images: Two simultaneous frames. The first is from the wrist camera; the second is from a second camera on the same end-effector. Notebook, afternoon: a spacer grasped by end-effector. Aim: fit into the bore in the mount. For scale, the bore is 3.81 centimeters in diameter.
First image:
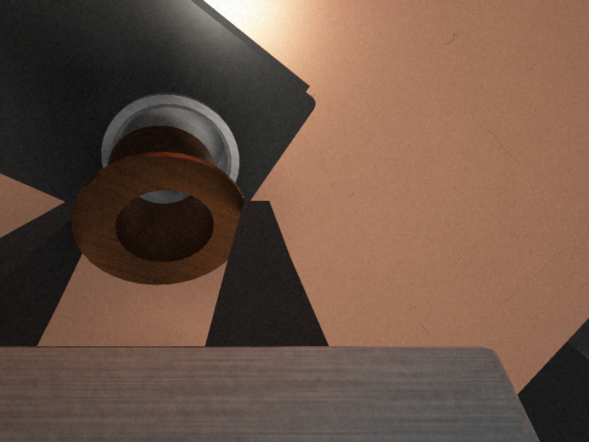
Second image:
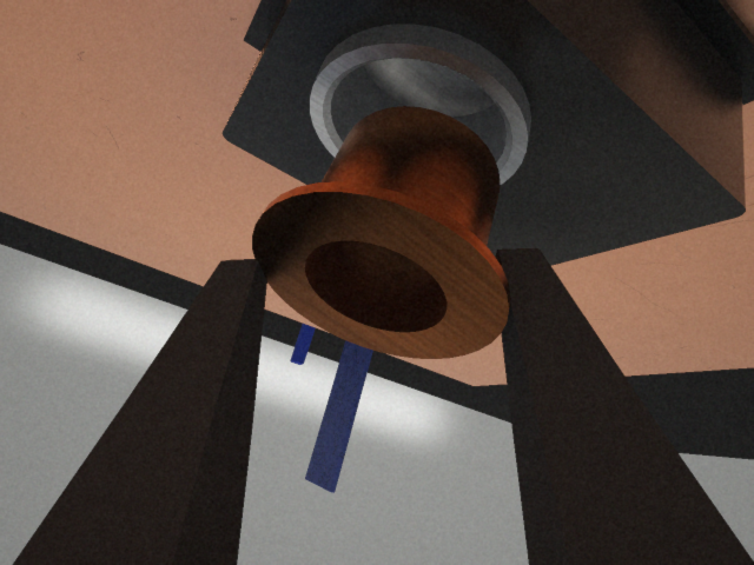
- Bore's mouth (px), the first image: (174, 162)
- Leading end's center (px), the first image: (163, 172)
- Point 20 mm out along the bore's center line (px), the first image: (172, 182)
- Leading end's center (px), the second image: (417, 179)
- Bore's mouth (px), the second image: (414, 137)
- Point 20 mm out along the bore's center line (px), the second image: (391, 216)
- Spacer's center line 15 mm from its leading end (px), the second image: (397, 231)
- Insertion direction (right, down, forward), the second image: [0.25, -0.90, 0.36]
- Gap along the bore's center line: 10.1 mm
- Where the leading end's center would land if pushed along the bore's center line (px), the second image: (428, 140)
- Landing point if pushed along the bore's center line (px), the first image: (165, 163)
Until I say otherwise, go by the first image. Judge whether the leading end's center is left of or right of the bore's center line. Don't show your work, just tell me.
Left
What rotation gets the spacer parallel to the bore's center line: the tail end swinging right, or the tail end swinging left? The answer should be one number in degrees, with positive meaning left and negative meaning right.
+5
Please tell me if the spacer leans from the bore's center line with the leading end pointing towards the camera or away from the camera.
Towards
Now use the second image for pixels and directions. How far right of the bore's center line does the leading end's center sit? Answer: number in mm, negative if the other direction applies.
+3.0
